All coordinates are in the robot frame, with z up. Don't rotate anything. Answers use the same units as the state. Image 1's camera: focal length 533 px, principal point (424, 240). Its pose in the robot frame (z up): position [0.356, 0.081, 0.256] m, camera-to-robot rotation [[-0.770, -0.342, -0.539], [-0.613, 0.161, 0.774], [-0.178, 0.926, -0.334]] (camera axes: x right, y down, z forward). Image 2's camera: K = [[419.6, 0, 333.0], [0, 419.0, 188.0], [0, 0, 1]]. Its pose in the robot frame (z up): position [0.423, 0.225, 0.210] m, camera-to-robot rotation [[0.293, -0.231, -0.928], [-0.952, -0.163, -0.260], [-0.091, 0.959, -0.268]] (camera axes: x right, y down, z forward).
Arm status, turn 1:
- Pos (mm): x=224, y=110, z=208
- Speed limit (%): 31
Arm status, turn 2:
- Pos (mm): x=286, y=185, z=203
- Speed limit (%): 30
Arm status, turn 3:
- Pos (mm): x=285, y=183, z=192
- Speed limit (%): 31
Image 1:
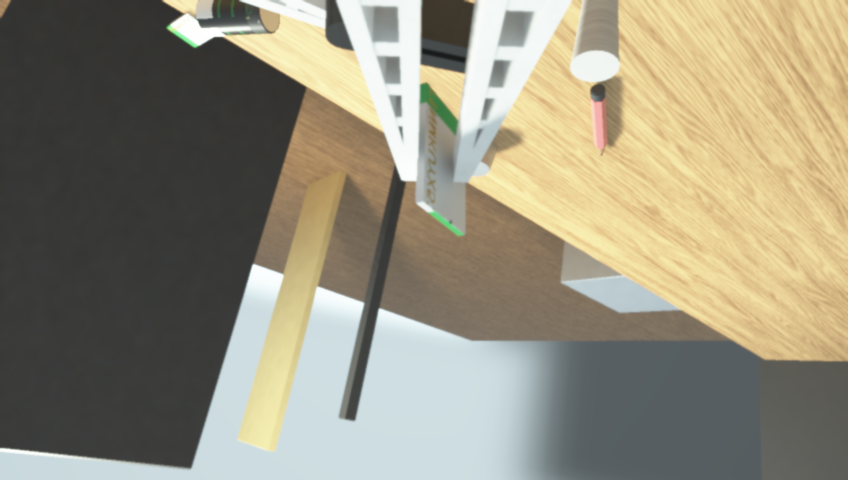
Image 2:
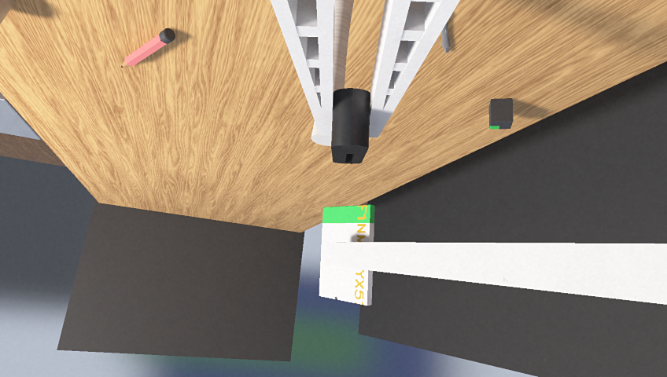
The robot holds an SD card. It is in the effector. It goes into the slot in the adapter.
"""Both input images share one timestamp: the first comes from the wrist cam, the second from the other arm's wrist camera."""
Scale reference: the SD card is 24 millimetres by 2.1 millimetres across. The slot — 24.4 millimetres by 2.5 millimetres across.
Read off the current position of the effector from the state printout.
x=285, y=183, z=192
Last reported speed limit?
31%
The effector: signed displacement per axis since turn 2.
x=-1, y=-2, z=-11
